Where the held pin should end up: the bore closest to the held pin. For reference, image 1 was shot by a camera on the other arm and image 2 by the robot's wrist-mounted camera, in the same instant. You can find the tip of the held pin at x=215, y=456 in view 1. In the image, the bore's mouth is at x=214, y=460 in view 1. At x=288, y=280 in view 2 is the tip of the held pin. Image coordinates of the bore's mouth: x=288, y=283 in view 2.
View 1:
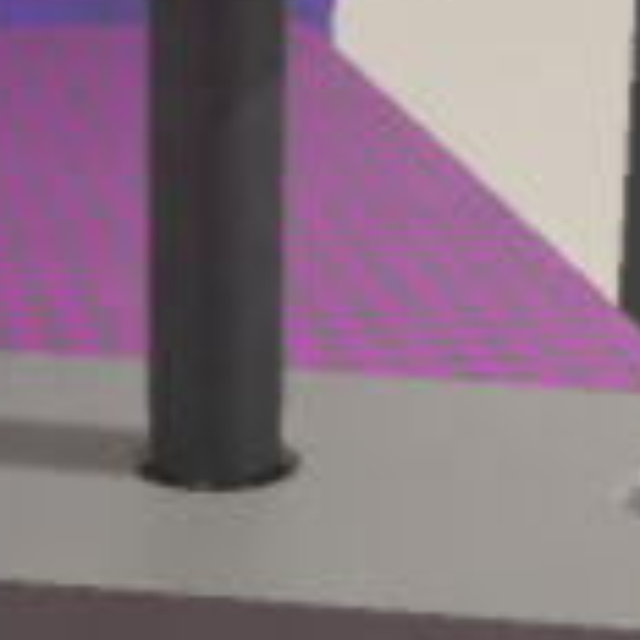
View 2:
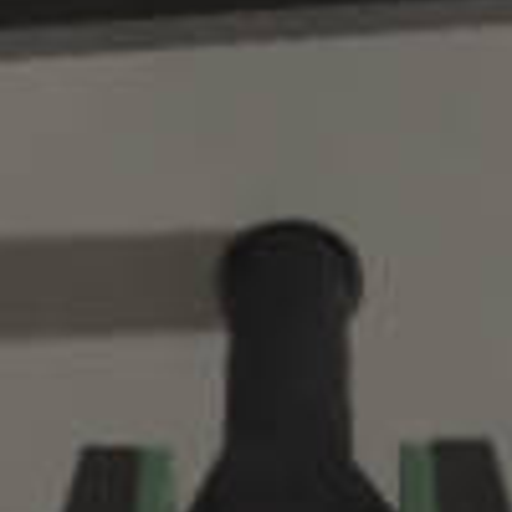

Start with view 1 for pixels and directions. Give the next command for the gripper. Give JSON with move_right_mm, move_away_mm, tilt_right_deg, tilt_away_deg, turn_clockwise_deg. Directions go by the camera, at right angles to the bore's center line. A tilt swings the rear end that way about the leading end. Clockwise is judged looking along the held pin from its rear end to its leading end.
{"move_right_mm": -0.1, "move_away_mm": -0.4, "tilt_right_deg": 0, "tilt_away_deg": 0, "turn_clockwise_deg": 0}
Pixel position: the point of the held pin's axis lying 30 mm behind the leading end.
x=216, y=85
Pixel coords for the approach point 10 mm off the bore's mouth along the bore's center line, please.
x=214, y=340
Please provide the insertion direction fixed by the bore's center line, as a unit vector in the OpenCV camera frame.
[-0.04, 0.91, 0.41]
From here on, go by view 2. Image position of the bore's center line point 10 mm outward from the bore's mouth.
x=289, y=339
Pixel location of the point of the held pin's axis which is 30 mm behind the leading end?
x=288, y=464
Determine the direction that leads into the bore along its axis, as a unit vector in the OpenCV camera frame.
[0.00, -0.48, 0.88]
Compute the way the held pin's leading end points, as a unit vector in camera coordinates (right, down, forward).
[0.00, -0.48, 0.88]
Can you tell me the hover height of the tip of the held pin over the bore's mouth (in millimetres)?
0.2 mm
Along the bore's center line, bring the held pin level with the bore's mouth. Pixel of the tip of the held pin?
x=288, y=279
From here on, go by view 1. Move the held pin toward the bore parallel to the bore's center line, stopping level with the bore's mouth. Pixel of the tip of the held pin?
x=215, y=458
